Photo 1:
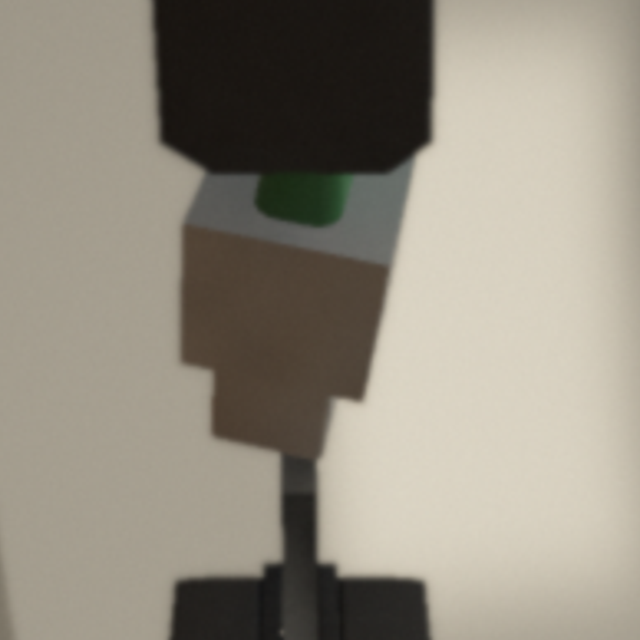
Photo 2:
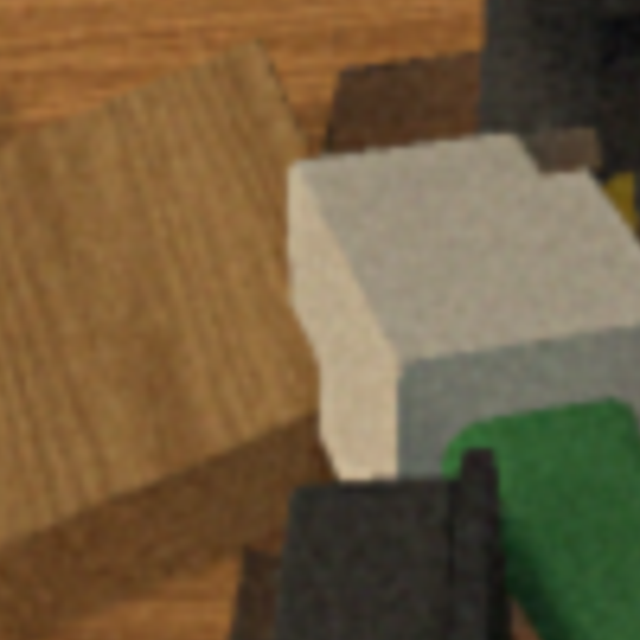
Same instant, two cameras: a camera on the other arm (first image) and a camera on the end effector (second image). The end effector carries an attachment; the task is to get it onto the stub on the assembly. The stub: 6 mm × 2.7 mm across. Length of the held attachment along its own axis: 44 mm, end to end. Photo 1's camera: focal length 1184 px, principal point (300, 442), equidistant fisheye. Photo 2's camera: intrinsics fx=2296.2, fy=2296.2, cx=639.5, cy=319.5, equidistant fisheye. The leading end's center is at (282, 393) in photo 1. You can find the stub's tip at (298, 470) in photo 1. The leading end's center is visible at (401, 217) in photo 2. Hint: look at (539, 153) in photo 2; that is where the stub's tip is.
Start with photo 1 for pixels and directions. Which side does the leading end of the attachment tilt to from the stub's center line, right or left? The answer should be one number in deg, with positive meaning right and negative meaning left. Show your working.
Leading end at (282, 393)
20 mm back along its center line: (306, 189)
If it were straight, that would be at (278, 138)
The difference has a component of 26.5 px right
At about 14.99 px/mm, that's 26.5 / 14.99 = 1.8 mm
Its rear end leans asin(1.8 / 20) = 5° that way, so its leading end points left
=> -5
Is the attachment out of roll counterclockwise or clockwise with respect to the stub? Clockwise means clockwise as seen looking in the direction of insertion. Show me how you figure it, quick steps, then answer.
Across its leading end, its midline runs from (227, 381) to (336, 405)
Matched to the stub, that would run from (226, 390) to (337, 396)
So it's rolled about 12° clockwise
=> Clockwise
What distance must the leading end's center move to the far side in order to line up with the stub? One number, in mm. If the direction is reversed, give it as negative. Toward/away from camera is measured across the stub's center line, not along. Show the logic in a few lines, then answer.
Photo 1: leading end at (282, 393), stub at (298, 470)
Photo 2: leading end at (401, 217), stub at (539, 153)
Let g be the gap along the axis, d the offset away from photo 1's camera, and s the offset to the right in photo 1
s ≈ -1.2 mm
In photo 1 it looks 5.9 mm out along the axis: 0.85 g + 0.52 d = 5.9
In photo 2 it looks -6.8 mm across the axis (right is positive): -0.99 d - 0.15 s = -6.8
Solving: g = 2.6 mm, d = 7.1 mm
=> -7.1
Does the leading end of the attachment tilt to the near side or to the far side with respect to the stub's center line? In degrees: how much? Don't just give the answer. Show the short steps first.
If it were straight, the attachment would be seen about 62° from end-on
It's seen about 41° from end-on
Its rear end leans 62 - 41 = 21° to the near side, so its leading end points to the far side
=> Far side, 21 deg
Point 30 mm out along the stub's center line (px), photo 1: (296, 54)
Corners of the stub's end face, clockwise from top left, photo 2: (476, 139), (594, 126), (601, 168), (484, 179)
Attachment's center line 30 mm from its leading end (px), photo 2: (617, 594)
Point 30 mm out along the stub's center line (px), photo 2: (530, 616)
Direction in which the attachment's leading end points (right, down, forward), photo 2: [-0.37, -0.54, 0.76]
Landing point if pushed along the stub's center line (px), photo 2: (404, 184)
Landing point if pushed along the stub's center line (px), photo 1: (282, 422)
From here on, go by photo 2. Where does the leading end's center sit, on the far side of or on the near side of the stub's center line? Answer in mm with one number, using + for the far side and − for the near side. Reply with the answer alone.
2.5
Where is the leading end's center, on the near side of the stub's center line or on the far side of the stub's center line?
Far side
